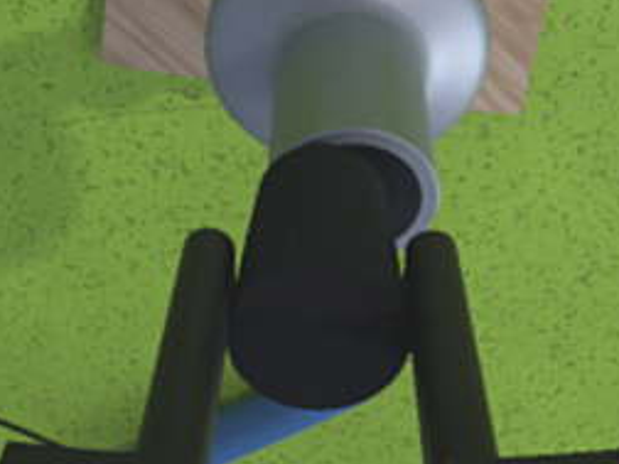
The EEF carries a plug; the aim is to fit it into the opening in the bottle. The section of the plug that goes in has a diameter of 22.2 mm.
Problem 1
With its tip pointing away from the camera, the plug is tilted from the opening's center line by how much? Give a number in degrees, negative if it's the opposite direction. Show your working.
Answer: If it were straight, the plug would be seen about 36° from end-on
It's seen about 27° from end-on
Its tail end leans 36 - 27 = 9° nearer to the camera, so its tip points further from the camera
Final answer: 9

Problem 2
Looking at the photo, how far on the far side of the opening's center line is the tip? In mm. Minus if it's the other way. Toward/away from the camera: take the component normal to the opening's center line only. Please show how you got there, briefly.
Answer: Tip at (320, 200), opening at (352, 200)
Gap along the axis ≈ 5.0 mm
Pushed straight in, it lands at (321, 182)
Its miss has a component of 17.6 px nearer to the camera
Scale that way ≈ 4.91 px/mm
Offset = 17.6 / 4.91 = 3.6 mm
Final answer: -3.6
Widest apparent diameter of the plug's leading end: 129 px
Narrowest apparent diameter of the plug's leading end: 110 px
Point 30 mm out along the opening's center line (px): (355, 319)
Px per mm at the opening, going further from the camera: 4.9
